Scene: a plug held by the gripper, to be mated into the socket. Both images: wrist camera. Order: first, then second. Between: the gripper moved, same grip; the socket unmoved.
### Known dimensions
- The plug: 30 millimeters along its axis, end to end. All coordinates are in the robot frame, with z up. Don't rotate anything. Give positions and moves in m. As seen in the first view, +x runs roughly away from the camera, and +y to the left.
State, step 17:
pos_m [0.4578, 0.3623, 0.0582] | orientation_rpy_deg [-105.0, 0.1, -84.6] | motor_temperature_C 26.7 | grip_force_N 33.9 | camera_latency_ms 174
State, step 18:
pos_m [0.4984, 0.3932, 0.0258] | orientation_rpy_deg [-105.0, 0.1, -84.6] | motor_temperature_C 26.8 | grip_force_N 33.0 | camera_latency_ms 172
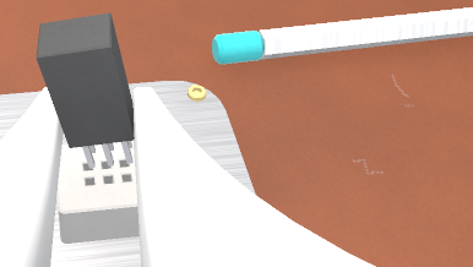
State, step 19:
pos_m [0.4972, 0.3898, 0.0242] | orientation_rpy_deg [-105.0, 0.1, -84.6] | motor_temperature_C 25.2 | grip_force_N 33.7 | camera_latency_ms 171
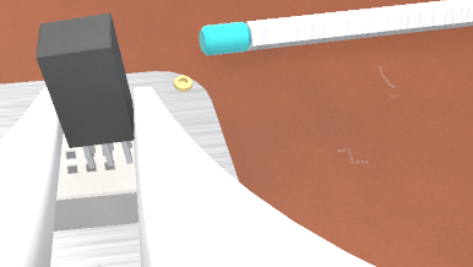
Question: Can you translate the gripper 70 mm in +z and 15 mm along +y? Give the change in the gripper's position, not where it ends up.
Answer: [0.0000, 0.0150, 0.0700]

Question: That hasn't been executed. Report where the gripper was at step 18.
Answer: [0.4984, 0.3932, 0.0258]
